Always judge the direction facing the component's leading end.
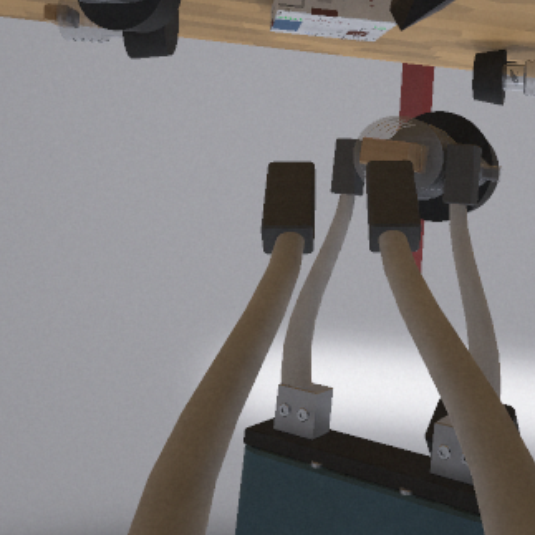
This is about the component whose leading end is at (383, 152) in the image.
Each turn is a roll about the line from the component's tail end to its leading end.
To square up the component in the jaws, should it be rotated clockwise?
no
